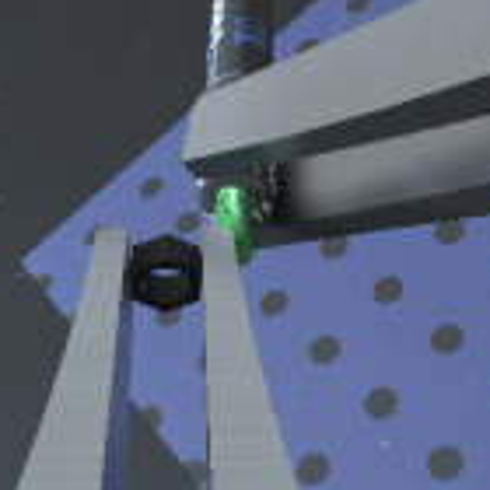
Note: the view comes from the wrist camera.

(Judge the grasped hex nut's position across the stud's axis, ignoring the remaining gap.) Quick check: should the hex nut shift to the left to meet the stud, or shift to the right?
It should shift to the right.
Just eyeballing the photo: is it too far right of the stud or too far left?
It's too far left.
